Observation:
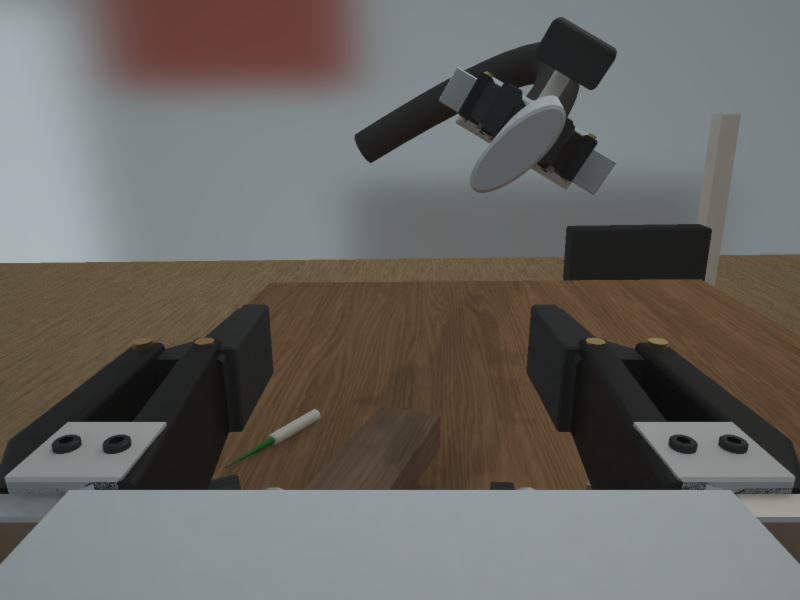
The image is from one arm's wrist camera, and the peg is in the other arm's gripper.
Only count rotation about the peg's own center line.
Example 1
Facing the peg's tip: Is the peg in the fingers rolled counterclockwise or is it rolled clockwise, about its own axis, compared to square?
clockwise
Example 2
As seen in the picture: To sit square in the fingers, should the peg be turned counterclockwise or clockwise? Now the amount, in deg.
17.6 deg counterclockwise
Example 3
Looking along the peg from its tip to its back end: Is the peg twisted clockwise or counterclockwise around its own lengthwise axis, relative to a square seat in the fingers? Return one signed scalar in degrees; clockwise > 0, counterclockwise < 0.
17.6
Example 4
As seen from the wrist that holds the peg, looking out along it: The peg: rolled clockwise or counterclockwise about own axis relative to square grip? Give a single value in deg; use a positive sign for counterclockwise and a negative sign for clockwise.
17.6
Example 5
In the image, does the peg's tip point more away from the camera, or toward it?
toward
